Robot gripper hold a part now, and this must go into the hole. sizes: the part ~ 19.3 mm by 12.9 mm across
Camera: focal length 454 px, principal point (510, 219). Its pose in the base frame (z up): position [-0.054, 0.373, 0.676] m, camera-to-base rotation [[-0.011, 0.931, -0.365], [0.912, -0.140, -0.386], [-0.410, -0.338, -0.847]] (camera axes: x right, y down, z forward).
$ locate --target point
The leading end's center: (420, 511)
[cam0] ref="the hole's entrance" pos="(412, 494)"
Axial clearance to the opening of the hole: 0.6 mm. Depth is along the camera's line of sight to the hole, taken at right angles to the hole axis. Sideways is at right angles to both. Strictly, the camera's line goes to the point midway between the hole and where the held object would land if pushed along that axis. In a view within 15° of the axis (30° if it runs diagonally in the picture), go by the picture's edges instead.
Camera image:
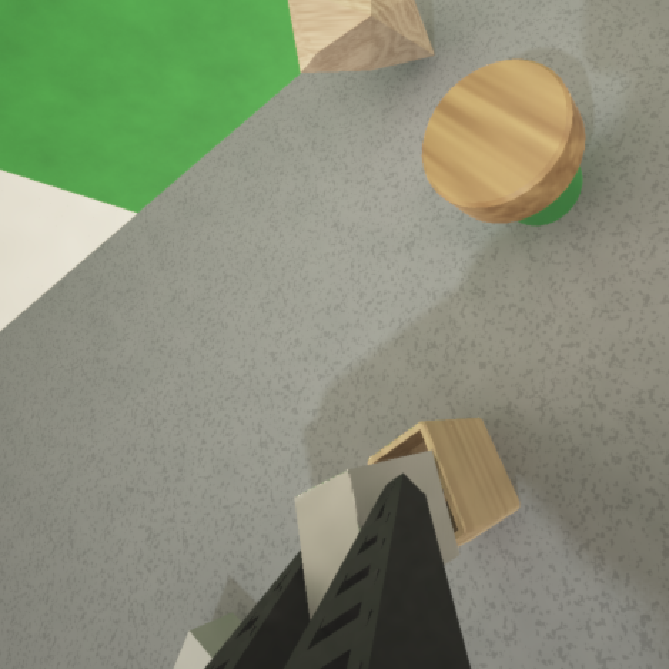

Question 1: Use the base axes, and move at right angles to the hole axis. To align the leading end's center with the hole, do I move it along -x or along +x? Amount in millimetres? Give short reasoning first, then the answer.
Move down in the image ≈ -3.3 mm, along [0.95, 0.31, 0.00]
Move farther from the camera ≈ 1.9 mm, along [0.31, -0.95, 0.00]
x: -3.3 × 0.95 + 1.9 × 0.31 = -2.5 mm
=> -x, 2.5 mm

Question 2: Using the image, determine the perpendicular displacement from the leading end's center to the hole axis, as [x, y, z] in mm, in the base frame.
[-2.6, -2.9, 0.0]

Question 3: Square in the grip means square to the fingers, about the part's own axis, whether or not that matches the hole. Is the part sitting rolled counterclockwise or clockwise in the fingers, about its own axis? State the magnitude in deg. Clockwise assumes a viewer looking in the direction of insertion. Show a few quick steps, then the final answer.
Across its leading end, its midline runs from (408, 461) to (434, 565)
Square in the fingers, that would run from (404, 464) to (439, 562)
So it's rolled about 8° clockwise
=> clockwise, 8°

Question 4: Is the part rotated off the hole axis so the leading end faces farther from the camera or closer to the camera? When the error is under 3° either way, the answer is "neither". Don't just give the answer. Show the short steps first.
Leading end at (420, 511)
20 mm back along its center line: (349, 540)
If it were straight, that would be at (352, 535)
The difference has a component of 3.4 px farther from the camera
At about 4.85 px/mm, that's 3.4 / 4.85 = 0.7 mm
Its back end leans asin(0.7 / 20) = 2° that way, so its leading end points closer to the camera
=> neither

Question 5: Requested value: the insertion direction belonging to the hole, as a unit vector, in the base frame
[0.00, 0.00, -1.00]

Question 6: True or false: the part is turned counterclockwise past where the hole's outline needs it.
False

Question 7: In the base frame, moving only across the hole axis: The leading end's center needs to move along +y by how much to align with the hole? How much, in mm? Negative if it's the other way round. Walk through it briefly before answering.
Move down in the image ≈ -3.3 mm, along [0.95, 0.31, 0.00]
Move farther from the camera ≈ 1.9 mm, along [0.31, -0.95, 0.00]
y: -3.3 × 0.31 + 1.9 × -0.95 = -2.8 mm
=> -2.8

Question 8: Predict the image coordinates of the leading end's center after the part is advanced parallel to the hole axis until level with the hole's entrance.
(422, 510)
